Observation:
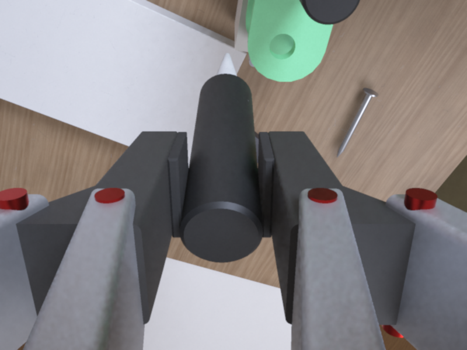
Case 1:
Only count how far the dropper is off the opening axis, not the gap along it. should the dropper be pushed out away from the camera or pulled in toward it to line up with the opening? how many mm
pushed out away from the camera, 9 mm

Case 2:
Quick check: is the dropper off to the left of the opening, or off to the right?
It's off to the left.

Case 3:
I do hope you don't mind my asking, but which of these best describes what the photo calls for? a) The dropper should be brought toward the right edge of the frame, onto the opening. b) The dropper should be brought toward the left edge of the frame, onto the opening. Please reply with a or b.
a
